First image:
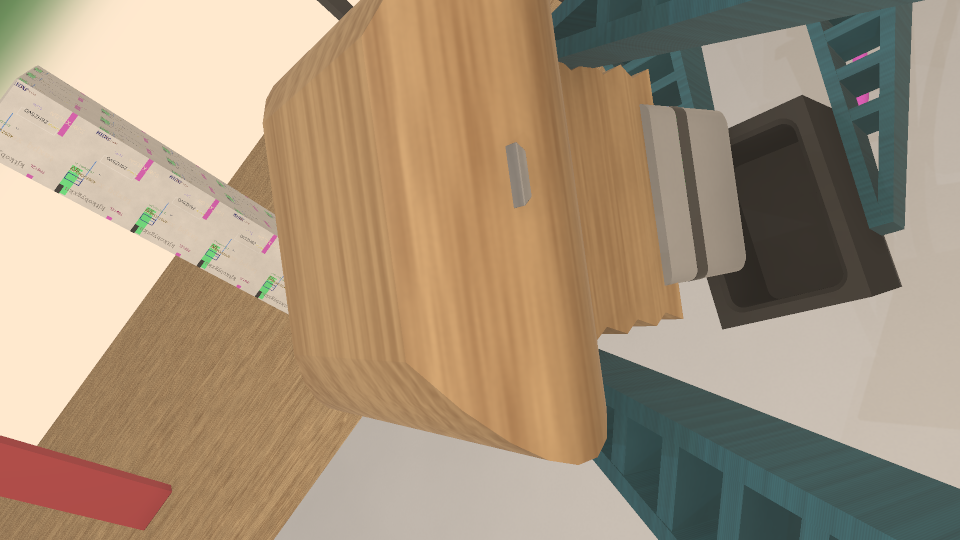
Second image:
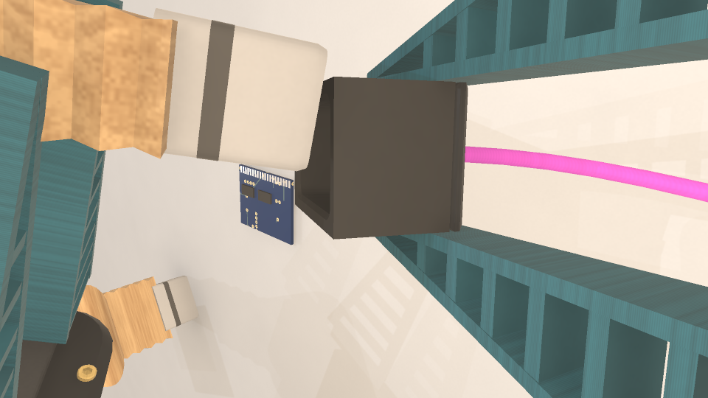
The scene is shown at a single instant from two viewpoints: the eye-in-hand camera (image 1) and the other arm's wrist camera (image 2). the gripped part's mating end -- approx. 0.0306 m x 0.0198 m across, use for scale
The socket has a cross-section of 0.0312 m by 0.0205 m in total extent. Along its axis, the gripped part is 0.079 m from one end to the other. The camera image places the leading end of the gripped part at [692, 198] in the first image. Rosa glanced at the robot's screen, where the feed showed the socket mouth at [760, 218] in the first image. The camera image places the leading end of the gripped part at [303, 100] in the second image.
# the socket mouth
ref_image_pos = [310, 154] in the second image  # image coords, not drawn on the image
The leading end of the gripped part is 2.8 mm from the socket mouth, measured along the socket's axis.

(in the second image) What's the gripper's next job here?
Swing the gripped part's back end 9° down in the image, pivoting on its leading end. Twist it 10° counterclockwise, as seen from its back end. Shift the gripped part 10 mm down in the image and 8 mm away from the camera. Then slide it straight in.
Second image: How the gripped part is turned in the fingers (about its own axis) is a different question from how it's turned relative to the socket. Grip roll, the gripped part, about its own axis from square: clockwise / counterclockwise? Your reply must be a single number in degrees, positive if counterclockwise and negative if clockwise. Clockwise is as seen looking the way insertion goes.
13
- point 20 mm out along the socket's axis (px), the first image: [714, 217]
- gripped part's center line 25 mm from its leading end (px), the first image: [610, 203]
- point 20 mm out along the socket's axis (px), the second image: [207, 154]
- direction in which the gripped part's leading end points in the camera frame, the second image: [0.95, 0.11, 0.29]
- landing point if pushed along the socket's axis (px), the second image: [318, 101]
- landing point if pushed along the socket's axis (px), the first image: [699, 198]
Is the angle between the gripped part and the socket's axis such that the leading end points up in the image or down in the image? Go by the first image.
up
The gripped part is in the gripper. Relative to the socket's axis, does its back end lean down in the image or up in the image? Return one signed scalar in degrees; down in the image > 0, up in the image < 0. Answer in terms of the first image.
4
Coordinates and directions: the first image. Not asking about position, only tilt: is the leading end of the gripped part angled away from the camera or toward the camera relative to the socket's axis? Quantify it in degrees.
toward, 8°
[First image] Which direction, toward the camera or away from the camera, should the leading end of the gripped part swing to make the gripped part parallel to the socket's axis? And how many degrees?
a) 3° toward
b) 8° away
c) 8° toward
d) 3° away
b
